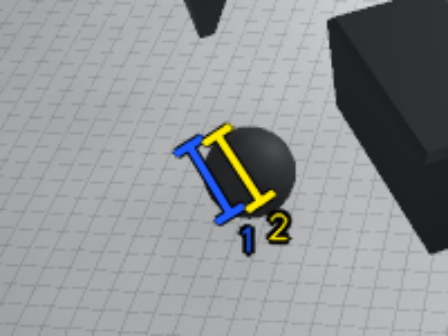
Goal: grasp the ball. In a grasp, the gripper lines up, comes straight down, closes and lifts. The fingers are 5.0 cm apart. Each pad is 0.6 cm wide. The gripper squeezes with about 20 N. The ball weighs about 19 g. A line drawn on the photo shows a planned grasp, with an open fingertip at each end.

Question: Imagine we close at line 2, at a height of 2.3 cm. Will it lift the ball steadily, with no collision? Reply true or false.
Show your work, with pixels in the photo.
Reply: Open fingertips: (217, 135) and (260, 201)
Way in: clear.
The fingers overlap it by 1.7 cm from their tips.
Width at the pads: 3.7 cm
Once gripped, the pads press on it about 10° from head-on.
Weight: about 19 g
Center of mass: (249, 172), 0.4 cm horizontally from the middle of where it's gripped
The pads can hold that.
Answer: true
